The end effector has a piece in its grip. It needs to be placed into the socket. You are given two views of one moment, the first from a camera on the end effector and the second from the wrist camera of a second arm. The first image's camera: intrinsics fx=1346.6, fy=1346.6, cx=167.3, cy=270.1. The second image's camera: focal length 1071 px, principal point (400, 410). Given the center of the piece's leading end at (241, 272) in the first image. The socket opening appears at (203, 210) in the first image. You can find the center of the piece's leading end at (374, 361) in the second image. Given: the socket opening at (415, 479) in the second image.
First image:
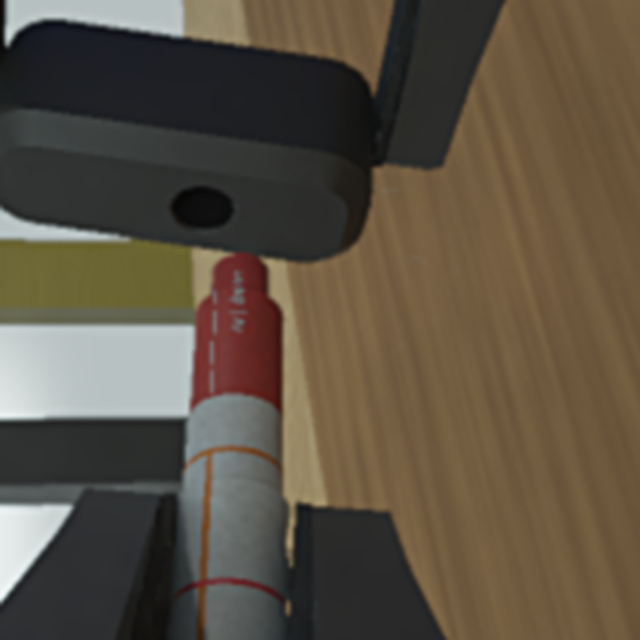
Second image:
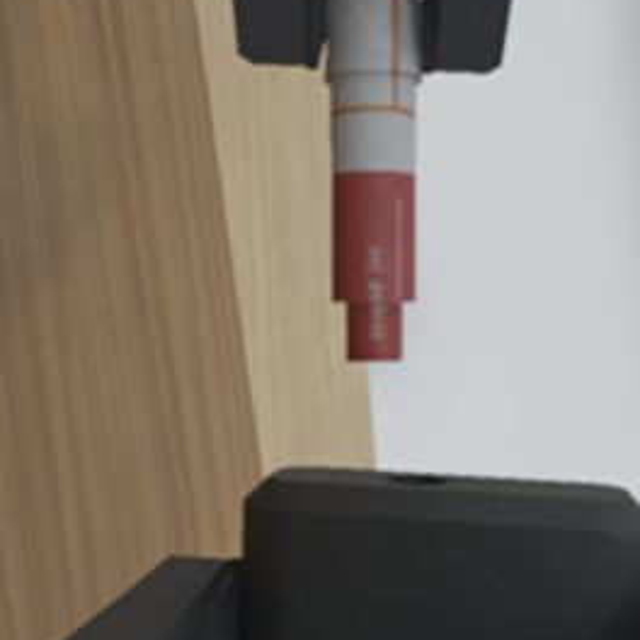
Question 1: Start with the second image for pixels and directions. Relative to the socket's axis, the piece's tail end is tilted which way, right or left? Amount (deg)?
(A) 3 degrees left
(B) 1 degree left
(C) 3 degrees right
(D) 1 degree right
A
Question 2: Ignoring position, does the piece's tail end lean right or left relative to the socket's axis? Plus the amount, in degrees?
3 degrees left
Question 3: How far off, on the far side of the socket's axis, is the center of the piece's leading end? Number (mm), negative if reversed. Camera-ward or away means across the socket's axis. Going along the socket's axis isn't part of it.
-3.8
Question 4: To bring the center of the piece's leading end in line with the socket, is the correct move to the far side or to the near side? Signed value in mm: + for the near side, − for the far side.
-3.8
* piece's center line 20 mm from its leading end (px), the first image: (234, 464)
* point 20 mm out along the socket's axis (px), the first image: (181, 378)
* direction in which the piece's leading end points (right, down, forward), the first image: [0.06, -0.74, 0.67]
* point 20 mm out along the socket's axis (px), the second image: (426, 261)
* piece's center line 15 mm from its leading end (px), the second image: (373, 189)
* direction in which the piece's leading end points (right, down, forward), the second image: [0.00, 1.00, 0.09]
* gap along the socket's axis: 10.8 mm
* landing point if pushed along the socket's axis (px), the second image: (369, 483)
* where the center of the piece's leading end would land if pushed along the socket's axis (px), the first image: (249, 185)
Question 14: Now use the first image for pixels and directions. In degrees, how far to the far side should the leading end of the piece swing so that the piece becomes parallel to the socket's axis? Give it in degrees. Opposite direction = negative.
0
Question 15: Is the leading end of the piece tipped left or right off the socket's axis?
left
